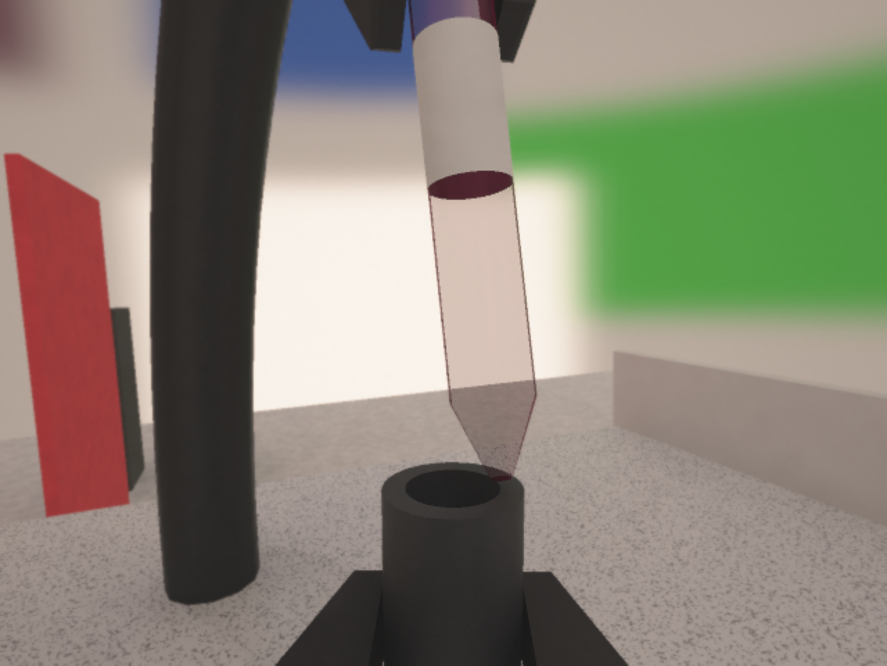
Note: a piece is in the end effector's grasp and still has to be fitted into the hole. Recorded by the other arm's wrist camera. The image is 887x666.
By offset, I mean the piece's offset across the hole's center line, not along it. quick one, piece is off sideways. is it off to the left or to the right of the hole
to the right
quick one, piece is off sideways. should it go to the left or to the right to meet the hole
to the left
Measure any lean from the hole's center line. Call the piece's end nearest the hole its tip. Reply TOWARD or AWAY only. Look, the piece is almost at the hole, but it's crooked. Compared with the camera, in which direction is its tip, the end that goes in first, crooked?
TOWARD
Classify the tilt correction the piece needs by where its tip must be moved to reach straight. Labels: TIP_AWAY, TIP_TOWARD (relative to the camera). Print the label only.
TIP_AWAY
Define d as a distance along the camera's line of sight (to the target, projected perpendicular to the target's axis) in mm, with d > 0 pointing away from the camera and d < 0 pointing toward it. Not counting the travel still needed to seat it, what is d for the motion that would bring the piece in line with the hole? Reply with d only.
-1.9
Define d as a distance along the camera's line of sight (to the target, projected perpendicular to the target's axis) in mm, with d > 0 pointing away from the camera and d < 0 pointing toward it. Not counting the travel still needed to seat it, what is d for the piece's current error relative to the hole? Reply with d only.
1.9
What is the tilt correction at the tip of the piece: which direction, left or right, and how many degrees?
Left, 6.4°
